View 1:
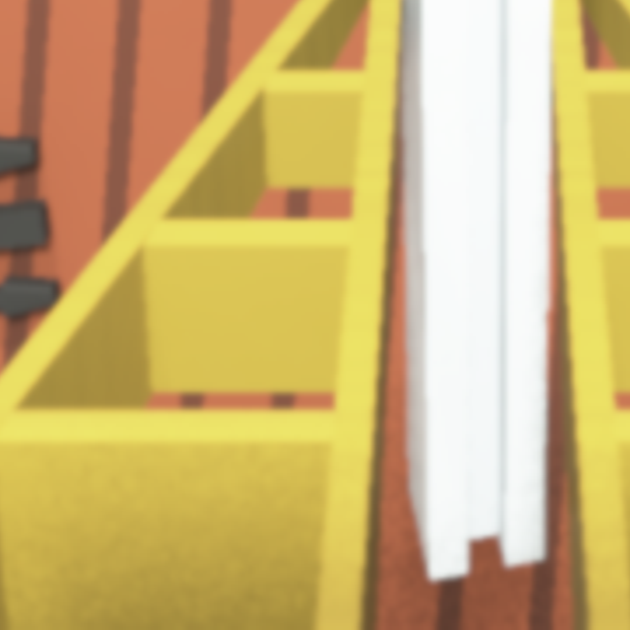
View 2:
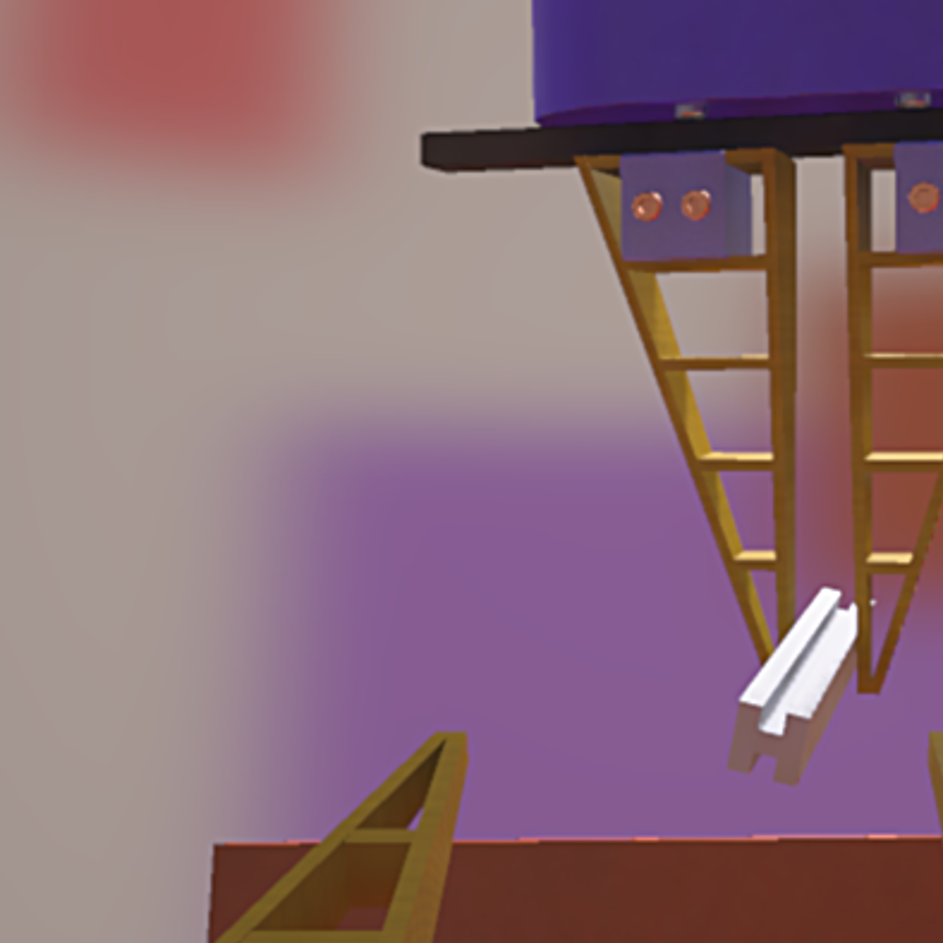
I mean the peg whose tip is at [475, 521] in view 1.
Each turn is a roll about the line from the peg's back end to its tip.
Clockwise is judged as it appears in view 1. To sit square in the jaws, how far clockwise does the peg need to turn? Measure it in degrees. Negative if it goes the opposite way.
12
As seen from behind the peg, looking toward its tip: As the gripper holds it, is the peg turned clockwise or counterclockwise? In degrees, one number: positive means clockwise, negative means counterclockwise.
-12
